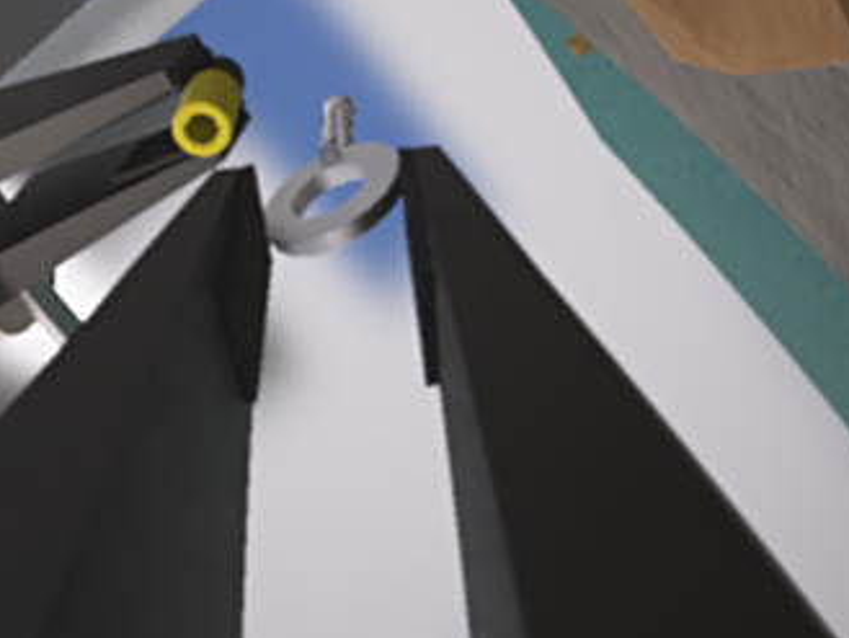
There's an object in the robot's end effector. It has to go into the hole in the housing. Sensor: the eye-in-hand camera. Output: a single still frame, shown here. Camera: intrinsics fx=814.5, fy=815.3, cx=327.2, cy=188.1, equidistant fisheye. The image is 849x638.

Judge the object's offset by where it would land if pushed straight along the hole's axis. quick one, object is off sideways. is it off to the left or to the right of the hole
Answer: to the right
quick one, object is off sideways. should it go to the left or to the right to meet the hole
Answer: to the left
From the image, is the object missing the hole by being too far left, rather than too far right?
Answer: No
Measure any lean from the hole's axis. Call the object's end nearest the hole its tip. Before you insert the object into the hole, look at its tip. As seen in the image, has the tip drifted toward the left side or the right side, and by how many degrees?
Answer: The right side, 2 degrees
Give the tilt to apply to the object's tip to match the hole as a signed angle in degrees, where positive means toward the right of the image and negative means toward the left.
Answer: -2°
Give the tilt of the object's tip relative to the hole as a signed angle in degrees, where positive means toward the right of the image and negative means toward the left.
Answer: +2°
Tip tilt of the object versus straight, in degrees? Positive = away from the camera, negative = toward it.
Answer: -4°
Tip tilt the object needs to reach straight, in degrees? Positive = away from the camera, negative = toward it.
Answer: +4°
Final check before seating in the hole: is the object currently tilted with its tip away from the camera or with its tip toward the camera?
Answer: It is tilted with its tip 4° toward the camera.
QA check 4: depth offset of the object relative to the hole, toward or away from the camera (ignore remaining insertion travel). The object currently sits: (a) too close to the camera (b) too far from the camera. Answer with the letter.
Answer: a
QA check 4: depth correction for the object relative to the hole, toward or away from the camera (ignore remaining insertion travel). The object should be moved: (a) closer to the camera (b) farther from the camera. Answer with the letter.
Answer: b
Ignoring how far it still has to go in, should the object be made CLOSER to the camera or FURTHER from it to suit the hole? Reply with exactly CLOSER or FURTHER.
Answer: FURTHER
